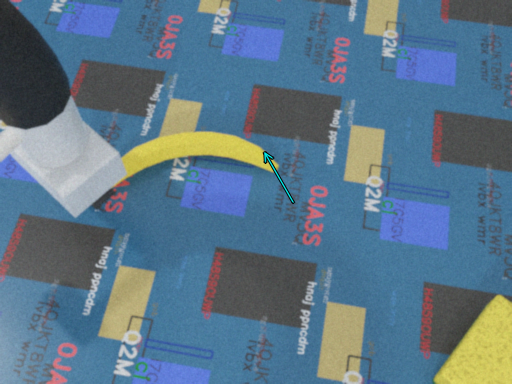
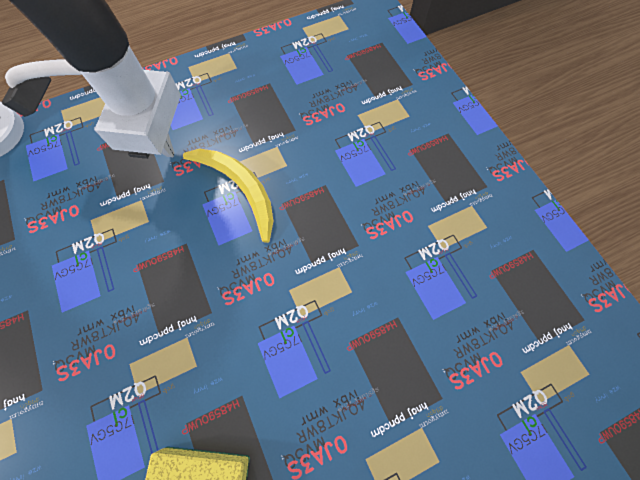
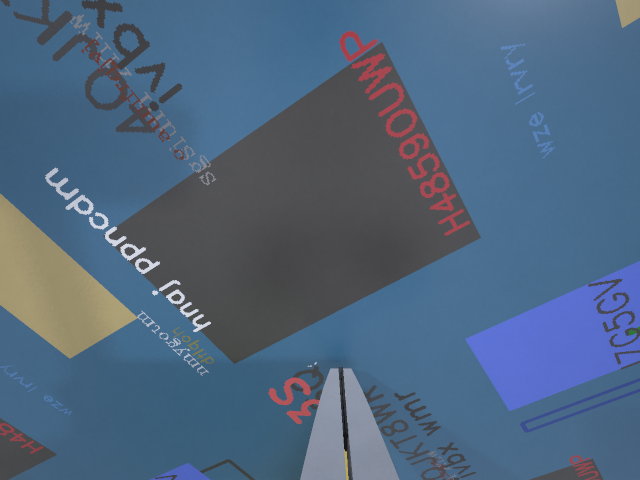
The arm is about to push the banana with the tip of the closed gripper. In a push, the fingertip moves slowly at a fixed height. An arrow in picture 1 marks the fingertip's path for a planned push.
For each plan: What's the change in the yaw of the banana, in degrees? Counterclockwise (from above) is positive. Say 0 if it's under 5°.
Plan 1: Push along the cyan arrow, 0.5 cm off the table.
11
